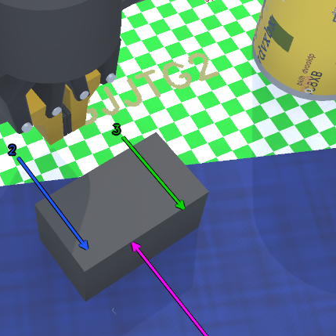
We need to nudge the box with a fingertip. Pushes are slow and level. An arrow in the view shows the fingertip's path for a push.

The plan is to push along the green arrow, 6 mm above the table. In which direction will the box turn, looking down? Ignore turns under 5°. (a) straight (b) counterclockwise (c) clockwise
c
